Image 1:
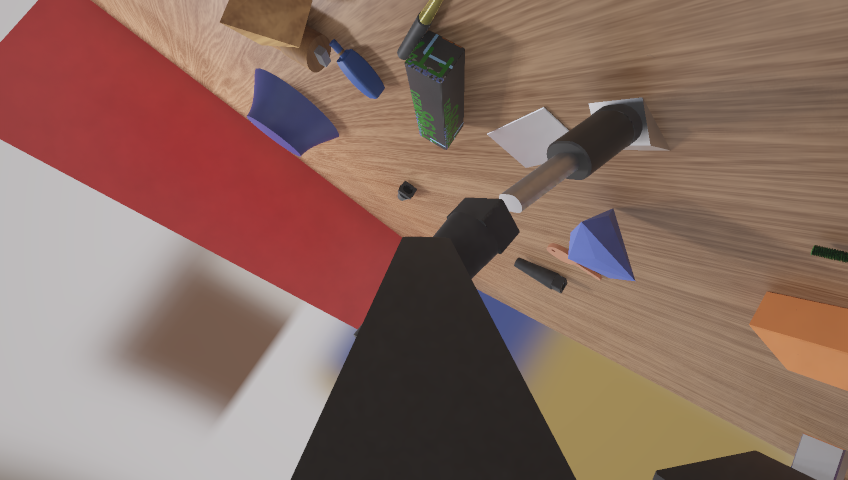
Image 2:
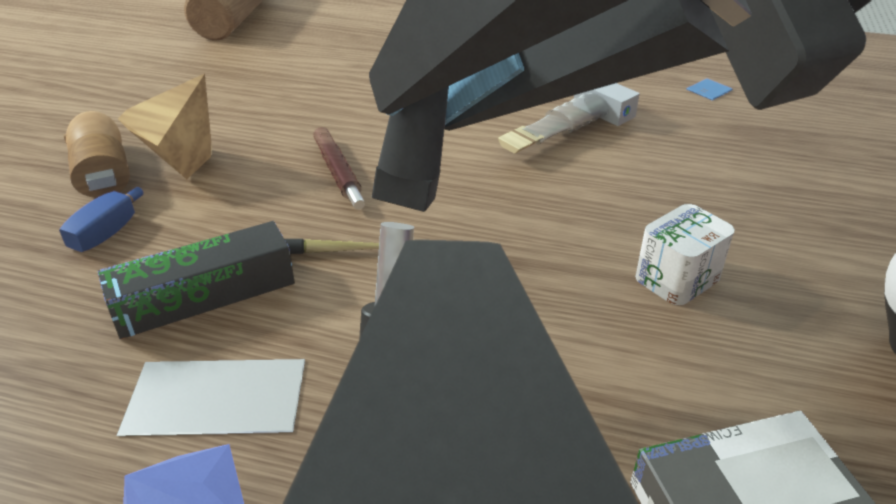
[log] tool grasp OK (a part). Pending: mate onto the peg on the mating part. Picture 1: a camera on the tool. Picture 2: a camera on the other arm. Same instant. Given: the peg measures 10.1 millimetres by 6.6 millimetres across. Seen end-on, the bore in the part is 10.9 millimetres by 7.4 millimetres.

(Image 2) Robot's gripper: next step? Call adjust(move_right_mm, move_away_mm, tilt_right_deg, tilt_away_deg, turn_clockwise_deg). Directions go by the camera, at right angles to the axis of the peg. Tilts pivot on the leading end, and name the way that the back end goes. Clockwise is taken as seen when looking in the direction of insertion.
adjust(-1.2, -1.0, -5, 9, 1)
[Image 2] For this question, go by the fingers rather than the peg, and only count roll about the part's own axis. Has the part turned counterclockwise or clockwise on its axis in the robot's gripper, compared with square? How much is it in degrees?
counterclockwise, 32.7°
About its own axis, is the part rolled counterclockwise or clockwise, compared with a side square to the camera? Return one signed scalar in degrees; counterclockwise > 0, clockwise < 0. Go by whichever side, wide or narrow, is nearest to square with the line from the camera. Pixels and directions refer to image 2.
-12.7
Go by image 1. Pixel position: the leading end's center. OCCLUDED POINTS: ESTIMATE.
x=491, y=214
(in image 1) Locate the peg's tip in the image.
x=510, y=203
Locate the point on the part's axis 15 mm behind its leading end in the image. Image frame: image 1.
x=461, y=247
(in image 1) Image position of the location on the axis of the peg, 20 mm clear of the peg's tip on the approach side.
x=462, y=238
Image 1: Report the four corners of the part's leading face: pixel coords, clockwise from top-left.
x=464, y=196, x=502, y=198, x=521, y=232, x=482, y=227
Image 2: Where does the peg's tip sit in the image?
x=397, y=225
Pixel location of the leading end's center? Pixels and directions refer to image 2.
x=403, y=198
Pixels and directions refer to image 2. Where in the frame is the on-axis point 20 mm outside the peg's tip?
x=402, y=158
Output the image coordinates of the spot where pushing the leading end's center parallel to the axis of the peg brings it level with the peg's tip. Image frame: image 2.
x=401, y=225
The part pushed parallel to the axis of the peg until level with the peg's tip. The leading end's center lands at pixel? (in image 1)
x=510, y=200
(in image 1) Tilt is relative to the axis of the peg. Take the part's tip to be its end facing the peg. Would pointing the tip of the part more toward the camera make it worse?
No
